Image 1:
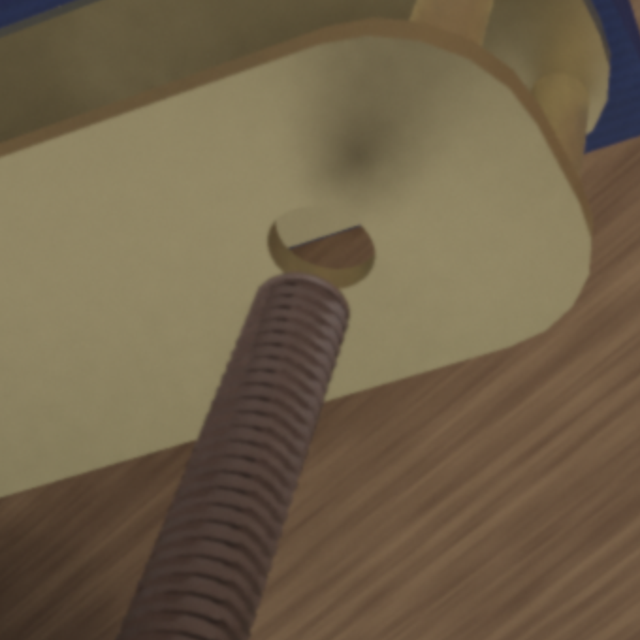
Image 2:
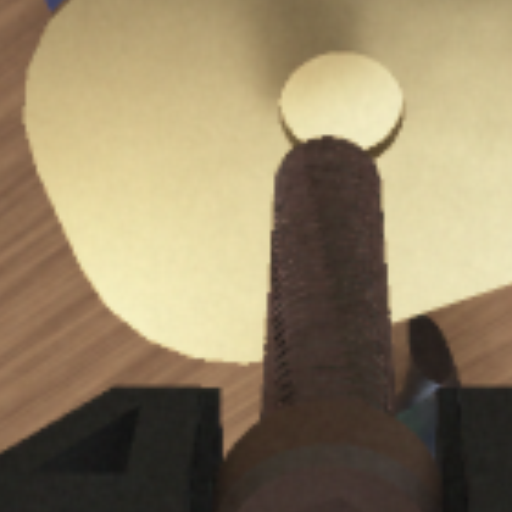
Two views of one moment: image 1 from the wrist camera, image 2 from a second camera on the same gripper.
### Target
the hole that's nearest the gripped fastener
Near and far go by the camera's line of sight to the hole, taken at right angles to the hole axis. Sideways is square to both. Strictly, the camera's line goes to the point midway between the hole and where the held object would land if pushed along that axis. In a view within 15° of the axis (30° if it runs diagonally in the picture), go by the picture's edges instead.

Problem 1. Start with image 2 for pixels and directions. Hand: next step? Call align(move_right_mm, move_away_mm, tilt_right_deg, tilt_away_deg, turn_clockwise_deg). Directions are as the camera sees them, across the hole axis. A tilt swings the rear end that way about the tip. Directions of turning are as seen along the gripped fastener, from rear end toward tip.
align(0.8, -1.3, 0, 0, 0)
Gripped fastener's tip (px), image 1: (303, 305)
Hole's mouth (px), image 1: (321, 249)
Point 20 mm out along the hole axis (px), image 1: (241, 469)
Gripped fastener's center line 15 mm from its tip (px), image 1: (238, 487)
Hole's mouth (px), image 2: (341, 111)
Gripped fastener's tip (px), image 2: (327, 183)
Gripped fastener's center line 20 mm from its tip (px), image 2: (328, 354)
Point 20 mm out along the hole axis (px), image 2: (344, 258)
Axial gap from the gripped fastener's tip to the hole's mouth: 8 mm
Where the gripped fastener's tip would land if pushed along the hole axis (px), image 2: (327, 132)
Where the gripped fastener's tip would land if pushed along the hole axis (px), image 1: (330, 233)
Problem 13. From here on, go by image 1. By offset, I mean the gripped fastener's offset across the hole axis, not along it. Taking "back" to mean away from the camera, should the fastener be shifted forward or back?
back
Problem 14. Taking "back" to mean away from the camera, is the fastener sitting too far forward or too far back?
too far forward
